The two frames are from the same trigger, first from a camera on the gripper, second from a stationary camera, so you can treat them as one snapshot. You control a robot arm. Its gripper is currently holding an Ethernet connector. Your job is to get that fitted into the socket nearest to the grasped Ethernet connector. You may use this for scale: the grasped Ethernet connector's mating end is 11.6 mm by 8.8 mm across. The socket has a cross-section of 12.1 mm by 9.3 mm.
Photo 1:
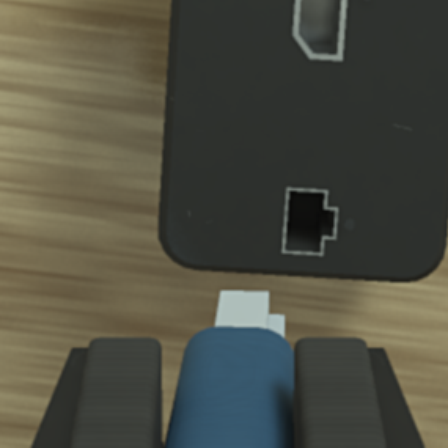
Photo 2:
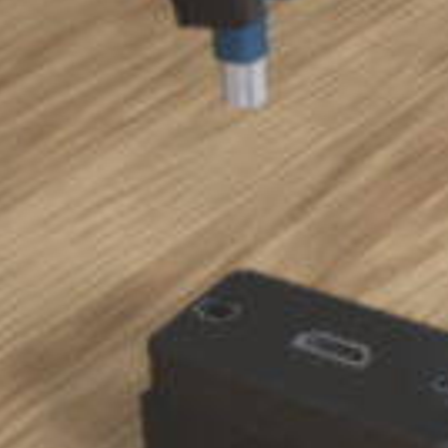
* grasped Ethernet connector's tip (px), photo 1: [244, 330]
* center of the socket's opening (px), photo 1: [304, 221]
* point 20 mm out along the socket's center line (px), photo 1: [311, 256]
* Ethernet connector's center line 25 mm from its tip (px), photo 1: [234, 419]
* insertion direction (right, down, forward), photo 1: [0.00, -0.12, 0.99]
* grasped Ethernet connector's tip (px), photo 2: [243, 102]
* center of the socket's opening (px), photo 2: [217, 309]
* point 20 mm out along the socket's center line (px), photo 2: [213, 256]
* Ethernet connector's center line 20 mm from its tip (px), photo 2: [240, 40]
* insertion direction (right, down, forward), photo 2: [0.02, 0.85, 0.53]
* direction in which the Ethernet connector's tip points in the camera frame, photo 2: [0.02, 0.88, 0.47]
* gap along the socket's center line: 70 mm
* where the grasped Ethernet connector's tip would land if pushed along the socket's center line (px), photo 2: [253, 295]
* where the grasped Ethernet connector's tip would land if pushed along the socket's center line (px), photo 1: [240, 188]
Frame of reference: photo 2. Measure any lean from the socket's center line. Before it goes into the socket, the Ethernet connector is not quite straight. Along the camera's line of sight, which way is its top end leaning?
Away from the camera
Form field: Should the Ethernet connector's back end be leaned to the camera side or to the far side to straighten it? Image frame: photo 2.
The back end should be leaned 4° to the camera side.
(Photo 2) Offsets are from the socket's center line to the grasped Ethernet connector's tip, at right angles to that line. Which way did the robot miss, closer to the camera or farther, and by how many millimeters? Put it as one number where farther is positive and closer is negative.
+7 mm
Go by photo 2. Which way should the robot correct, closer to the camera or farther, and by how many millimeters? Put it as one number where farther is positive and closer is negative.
-7 mm
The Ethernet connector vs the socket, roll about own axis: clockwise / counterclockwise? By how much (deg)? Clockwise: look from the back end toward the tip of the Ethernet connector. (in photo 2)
counterclockwise, 4°
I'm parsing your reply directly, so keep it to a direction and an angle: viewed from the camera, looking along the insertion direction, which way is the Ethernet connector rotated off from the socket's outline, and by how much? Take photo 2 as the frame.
counterclockwise 4°
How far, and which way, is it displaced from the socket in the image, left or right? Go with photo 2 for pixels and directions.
12 mm right
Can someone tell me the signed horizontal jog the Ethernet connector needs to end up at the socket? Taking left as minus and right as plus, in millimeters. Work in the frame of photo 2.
-12 mm
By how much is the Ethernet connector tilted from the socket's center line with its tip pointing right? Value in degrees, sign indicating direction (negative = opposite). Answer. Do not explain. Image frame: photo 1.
4
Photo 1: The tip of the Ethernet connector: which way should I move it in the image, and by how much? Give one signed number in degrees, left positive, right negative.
4°
